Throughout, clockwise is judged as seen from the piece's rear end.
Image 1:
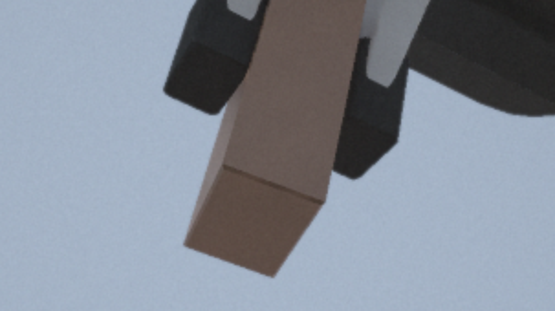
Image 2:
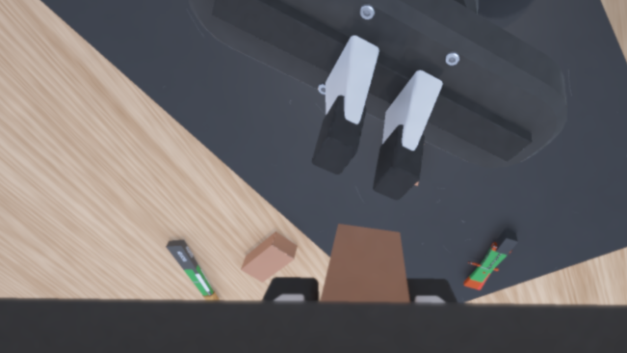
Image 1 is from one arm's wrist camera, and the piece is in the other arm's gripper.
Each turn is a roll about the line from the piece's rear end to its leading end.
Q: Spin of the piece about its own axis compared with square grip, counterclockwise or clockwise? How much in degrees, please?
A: Clockwise, 7°
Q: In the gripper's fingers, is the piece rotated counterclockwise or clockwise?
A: Clockwise
